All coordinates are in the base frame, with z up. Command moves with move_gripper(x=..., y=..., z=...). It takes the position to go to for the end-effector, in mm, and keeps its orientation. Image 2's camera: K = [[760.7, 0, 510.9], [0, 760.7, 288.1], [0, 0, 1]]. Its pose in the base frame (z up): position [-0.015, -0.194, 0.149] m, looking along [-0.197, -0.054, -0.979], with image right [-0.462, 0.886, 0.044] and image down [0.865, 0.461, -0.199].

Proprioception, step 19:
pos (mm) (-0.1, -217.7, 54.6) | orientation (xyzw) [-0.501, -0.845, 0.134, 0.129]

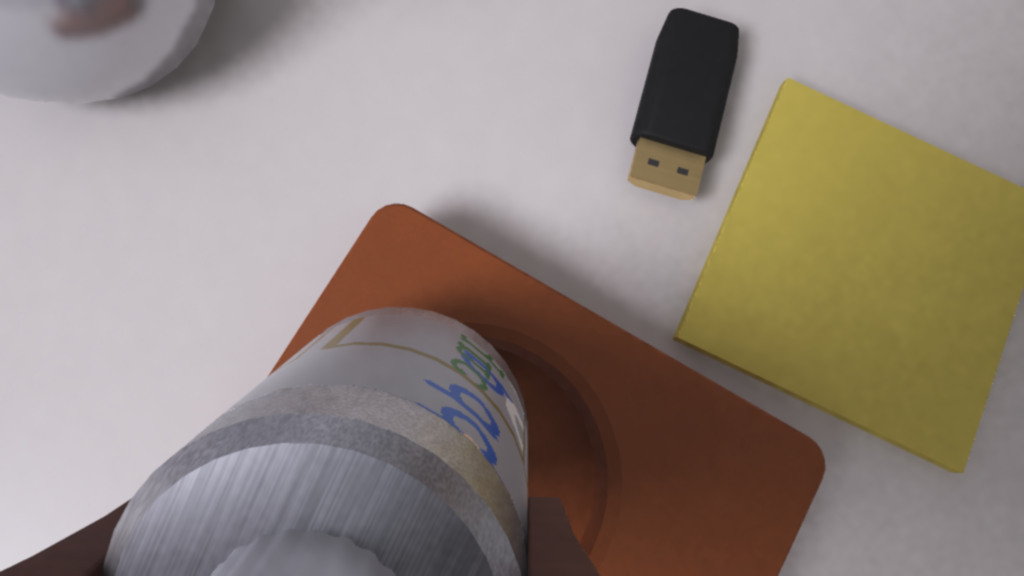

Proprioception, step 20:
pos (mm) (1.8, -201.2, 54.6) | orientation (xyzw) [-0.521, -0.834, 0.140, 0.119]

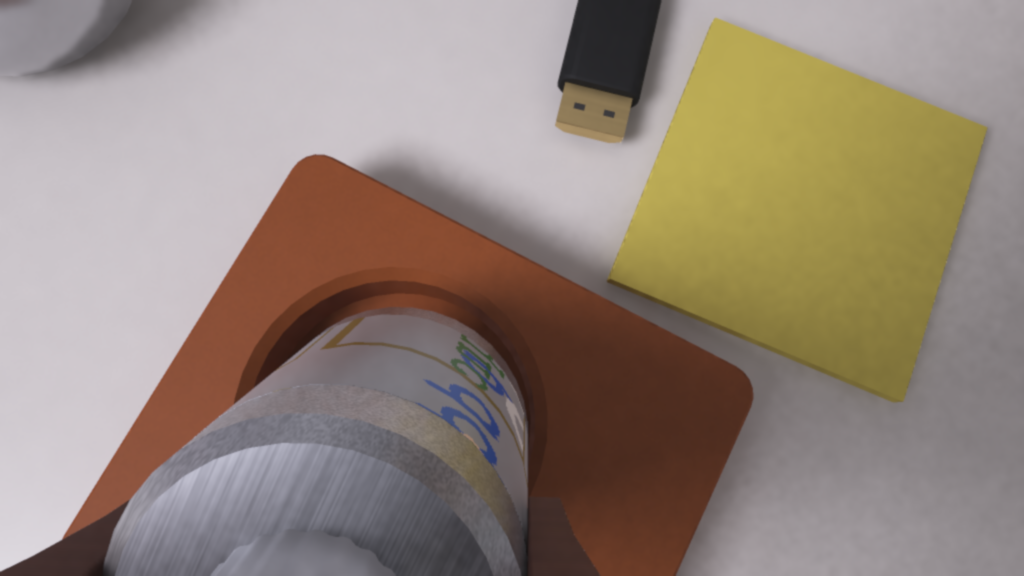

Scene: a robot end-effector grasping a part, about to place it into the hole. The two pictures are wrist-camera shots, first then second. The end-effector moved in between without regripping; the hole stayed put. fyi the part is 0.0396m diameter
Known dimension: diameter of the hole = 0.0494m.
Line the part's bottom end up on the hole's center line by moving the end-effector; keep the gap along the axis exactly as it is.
move_gripper(x=2.1, y=-204.3, z=54.6)
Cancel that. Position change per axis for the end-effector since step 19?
(1.9, 16.5, 0.0)
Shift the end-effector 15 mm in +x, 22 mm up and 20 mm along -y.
move_gripper(x=16.8, y=-221.2, z=76.6)
